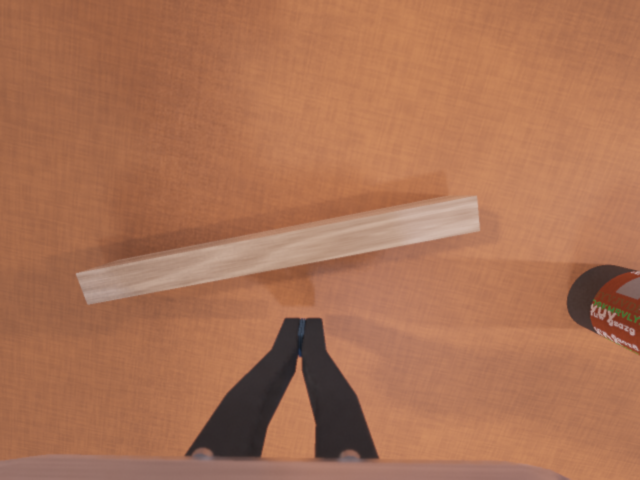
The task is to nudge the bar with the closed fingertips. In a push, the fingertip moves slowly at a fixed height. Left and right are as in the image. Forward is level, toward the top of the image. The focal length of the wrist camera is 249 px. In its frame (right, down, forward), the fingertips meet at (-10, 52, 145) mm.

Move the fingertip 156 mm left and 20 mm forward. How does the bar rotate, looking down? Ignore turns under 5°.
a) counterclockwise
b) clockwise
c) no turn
c

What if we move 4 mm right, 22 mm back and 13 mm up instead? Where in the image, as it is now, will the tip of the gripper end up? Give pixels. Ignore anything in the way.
(309, 378)

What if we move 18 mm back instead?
(303, 356)

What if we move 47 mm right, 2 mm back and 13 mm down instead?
(379, 320)

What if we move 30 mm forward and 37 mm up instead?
(296, 309)

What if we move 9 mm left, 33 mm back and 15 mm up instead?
(285, 398)
